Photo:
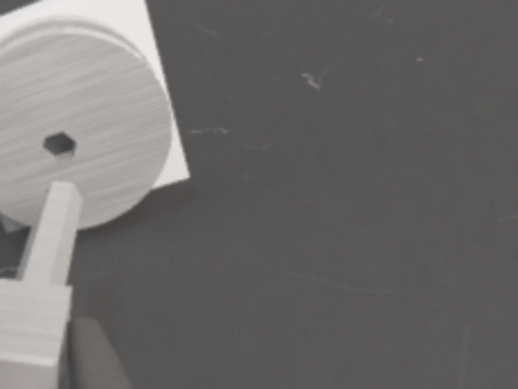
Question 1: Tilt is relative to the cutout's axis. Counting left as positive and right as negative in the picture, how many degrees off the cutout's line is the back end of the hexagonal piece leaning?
9.3°
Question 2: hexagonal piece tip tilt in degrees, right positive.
9.3
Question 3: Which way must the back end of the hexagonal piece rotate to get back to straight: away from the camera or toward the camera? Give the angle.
Away from the camera, 2.1°
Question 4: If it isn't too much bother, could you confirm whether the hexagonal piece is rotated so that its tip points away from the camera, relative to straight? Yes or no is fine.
Yes
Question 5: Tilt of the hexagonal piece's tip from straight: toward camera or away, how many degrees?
Away, 2.1°
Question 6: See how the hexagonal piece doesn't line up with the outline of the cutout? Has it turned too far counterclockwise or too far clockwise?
clockwise
